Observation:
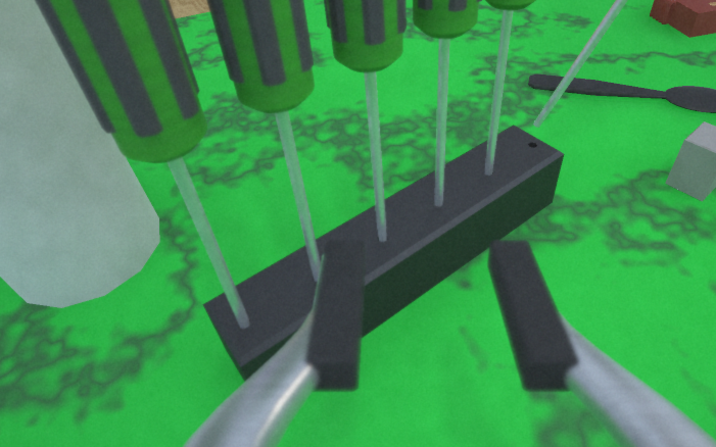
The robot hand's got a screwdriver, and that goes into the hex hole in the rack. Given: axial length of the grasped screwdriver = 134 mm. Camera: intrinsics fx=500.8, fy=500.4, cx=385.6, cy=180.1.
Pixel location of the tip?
(536, 125)
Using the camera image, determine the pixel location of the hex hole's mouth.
(532, 145)
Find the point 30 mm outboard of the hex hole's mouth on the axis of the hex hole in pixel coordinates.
(543, 88)
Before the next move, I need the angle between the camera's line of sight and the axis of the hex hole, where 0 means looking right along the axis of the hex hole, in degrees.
53°
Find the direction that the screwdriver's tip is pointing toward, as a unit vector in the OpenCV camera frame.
[-0.27, 0.63, 0.73]
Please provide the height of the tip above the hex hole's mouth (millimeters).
11 mm
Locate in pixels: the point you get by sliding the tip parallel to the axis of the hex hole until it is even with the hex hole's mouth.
(532, 144)
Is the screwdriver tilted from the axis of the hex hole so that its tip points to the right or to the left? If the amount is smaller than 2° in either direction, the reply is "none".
left
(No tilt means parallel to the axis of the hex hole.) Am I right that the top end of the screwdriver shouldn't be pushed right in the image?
Yes
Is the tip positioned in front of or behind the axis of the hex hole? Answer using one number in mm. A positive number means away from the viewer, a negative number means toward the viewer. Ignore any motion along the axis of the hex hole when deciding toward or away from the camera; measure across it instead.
0
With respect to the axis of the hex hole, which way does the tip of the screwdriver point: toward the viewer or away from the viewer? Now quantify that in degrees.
away, 1°
